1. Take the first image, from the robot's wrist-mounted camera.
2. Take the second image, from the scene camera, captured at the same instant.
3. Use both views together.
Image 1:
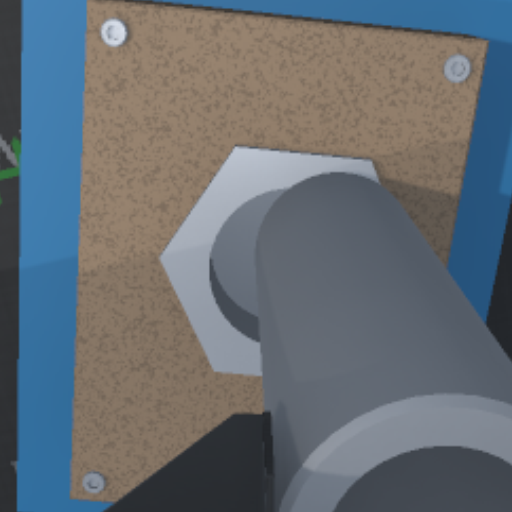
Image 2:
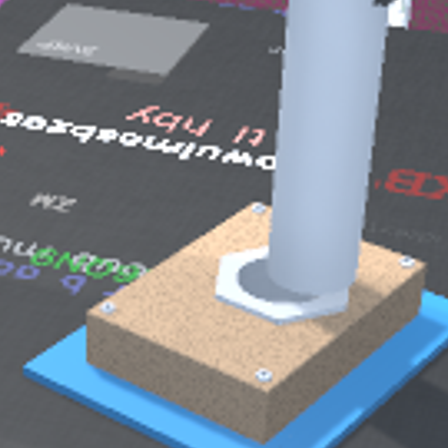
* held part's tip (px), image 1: (334, 254)
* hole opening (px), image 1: (289, 270)
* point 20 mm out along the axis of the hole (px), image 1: (293, 297)
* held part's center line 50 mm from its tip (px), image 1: (360, 328)
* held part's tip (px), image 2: (311, 271)
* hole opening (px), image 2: (282, 279)
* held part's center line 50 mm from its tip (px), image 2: (324, 146)
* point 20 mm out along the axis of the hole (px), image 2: (287, 231)
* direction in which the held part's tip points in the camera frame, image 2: [0.00, 0.83, 0.55]
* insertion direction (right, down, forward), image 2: [0.01, 0.83, 0.55]
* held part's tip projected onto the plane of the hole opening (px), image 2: (310, 281)
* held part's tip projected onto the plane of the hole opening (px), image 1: (333, 249)

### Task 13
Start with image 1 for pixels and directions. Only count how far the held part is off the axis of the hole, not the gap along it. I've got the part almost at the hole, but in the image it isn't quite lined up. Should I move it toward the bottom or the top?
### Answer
bottom

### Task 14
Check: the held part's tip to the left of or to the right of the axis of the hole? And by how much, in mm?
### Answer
right, 8.9 mm

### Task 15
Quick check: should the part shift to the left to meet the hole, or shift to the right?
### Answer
It should shift to the left.

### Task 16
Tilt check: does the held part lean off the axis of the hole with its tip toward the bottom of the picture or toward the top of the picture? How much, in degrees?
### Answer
0°
